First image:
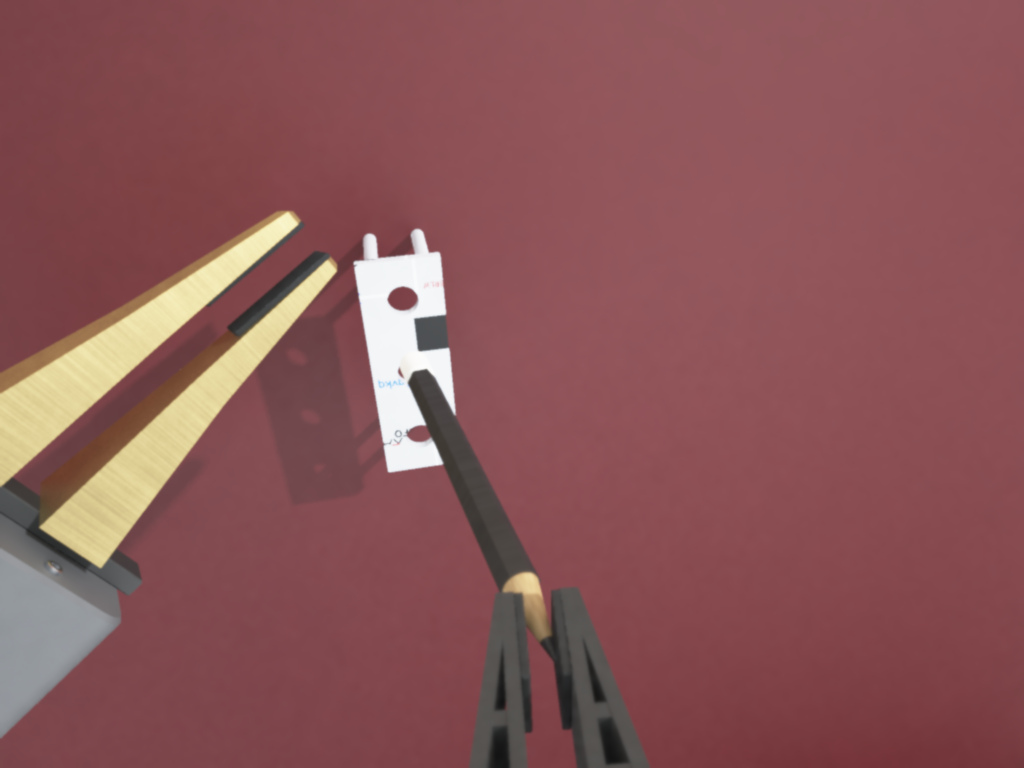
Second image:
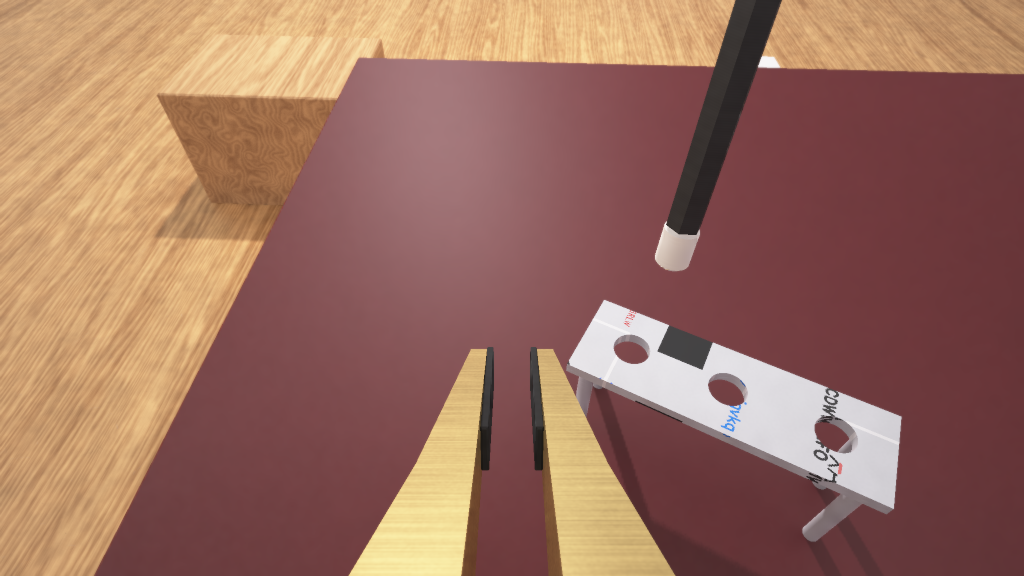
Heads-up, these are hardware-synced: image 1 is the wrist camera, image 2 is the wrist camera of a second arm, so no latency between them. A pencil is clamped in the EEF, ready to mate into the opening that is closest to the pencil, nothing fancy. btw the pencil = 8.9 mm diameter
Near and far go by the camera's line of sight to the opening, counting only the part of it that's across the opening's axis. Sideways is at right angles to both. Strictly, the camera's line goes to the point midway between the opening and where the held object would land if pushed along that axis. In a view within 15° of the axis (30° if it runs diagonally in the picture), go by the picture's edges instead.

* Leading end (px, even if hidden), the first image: (412, 362)
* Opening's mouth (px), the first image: (403, 300)
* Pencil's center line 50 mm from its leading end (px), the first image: (454, 449)
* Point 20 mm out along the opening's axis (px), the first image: (406, 324)
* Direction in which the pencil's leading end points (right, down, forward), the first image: [-0.34, -0.49, 0.80]
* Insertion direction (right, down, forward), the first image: [-0.20, -0.51, 0.84]
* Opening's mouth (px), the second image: (631, 349)
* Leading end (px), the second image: (670, 263)
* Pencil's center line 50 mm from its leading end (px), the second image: (735, 70)
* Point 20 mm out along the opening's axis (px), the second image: (643, 308)
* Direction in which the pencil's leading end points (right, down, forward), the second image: [-0.08, 0.76, 0.65]
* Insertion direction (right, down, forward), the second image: [0.00, 0.67, 0.74]
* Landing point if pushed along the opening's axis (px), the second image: (643, 353)
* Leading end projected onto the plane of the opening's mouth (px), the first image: (404, 310)

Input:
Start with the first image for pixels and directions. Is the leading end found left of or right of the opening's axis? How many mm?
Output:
Right, 0.1 mm

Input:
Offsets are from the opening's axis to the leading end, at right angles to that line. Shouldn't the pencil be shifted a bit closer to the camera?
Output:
Yes

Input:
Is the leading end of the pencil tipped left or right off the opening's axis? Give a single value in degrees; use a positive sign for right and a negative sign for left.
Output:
-8

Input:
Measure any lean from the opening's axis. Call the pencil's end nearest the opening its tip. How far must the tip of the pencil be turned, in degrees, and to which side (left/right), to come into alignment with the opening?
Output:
8 degrees, right
